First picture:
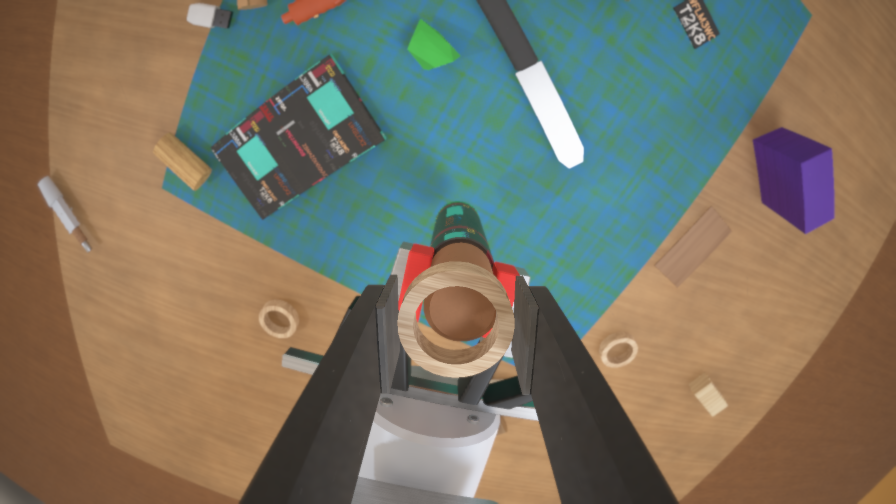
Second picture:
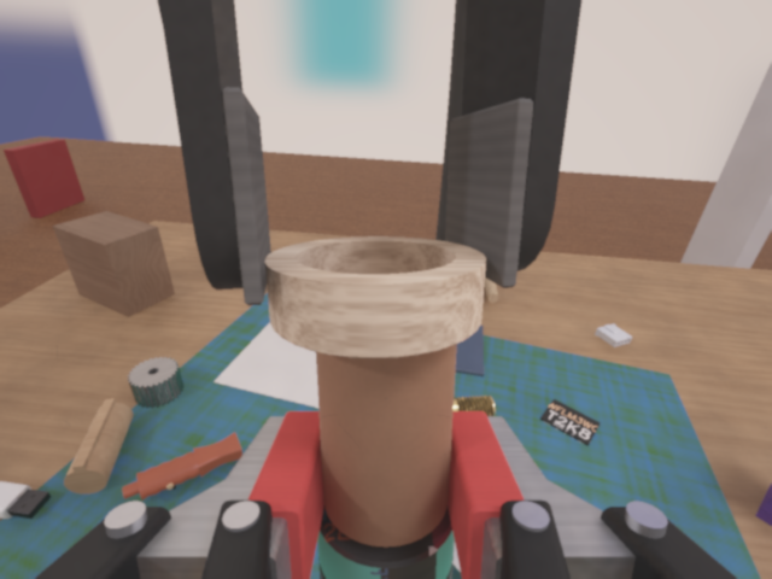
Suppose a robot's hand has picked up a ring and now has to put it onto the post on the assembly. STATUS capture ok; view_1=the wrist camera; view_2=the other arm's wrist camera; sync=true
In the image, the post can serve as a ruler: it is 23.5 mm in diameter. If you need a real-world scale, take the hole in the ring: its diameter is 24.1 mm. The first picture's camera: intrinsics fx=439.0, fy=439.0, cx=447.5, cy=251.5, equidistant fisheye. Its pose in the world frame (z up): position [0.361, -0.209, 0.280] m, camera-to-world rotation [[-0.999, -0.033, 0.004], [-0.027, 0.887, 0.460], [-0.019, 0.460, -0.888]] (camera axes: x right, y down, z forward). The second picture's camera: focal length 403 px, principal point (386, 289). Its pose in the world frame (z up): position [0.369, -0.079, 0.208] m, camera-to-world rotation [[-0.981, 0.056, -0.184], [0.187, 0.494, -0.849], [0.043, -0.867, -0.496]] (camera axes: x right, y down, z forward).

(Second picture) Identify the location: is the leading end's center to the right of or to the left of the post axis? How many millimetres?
1.5 mm left
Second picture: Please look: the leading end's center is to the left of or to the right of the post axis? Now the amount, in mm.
1.5 mm left
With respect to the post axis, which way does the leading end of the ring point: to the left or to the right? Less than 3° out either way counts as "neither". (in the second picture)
neither
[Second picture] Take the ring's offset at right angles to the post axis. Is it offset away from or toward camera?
Toward
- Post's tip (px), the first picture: (462, 309)
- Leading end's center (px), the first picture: (455, 313)
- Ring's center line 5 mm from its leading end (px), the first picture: (456, 320)
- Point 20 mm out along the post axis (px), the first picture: (463, 338)
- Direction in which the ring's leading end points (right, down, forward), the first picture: [0.01, -0.25, 0.97]
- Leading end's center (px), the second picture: (376, 312)
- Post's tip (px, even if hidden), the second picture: (385, 309)
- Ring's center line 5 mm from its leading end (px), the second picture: (376, 282)
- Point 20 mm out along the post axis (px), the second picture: (385, 184)
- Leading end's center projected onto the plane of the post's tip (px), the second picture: (376, 313)
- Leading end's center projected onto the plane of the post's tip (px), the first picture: (455, 313)
